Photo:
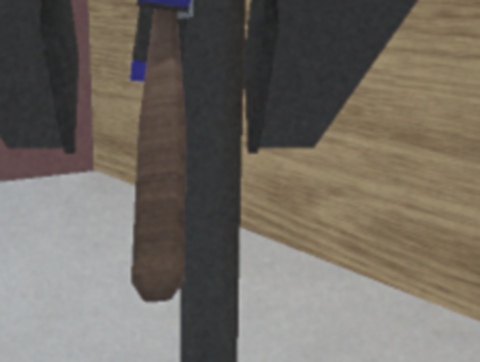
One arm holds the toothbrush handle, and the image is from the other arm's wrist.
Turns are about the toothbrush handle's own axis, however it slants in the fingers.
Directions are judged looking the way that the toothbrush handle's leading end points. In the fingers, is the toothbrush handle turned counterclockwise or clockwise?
Clockwise

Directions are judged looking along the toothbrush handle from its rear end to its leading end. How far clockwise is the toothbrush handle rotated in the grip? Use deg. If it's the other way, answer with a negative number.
+17
